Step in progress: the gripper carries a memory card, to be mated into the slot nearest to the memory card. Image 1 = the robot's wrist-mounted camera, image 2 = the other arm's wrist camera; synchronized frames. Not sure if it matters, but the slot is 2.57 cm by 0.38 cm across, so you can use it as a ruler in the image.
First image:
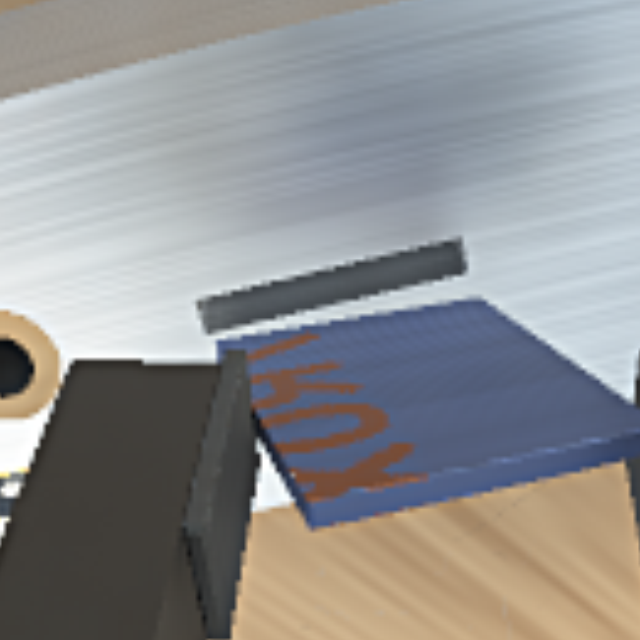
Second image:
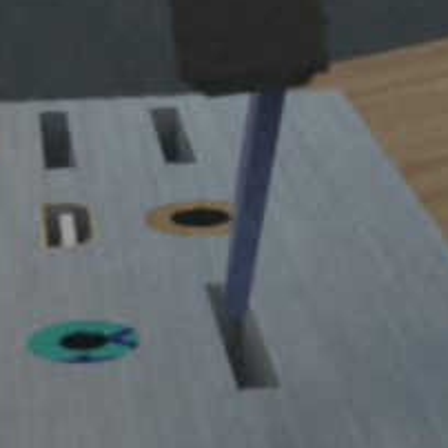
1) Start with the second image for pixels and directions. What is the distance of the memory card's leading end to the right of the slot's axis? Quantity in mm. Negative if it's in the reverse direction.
0
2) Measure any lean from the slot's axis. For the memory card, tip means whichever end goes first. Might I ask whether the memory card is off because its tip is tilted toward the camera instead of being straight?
No
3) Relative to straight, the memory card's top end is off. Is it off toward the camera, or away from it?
toward
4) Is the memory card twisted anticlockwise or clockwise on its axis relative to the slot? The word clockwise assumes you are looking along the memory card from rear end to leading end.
Clockwise
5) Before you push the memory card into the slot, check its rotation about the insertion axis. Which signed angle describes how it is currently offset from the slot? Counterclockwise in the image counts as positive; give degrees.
-9°
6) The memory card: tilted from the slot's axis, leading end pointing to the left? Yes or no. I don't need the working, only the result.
Yes
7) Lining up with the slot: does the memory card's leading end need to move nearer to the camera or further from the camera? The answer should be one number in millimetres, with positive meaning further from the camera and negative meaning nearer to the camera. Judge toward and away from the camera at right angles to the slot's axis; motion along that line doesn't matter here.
+1
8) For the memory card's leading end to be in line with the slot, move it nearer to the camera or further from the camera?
Further
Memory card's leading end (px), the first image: (351, 328)
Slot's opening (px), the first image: (332, 286)
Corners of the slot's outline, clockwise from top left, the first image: (194, 300), (462, 237), (468, 273), (205, 335)
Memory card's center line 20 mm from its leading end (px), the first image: (430, 409)
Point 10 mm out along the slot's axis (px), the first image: (341, 336)
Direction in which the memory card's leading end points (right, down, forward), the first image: [-0.35, -0.30, 0.89]
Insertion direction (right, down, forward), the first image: [-0.16, -0.47, 0.87]
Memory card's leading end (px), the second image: (240, 243)
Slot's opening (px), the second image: (240, 332)
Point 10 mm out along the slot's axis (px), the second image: (239, 229)
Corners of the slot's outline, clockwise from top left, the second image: (204, 284), (242, 282), (281, 387), (237, 389)
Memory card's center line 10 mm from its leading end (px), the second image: (257, 147)
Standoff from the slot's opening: 9 mm
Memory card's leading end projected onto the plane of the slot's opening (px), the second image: (241, 336)
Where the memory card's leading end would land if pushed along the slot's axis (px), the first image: (343, 284)
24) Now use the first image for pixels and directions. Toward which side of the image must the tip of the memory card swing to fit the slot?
Right
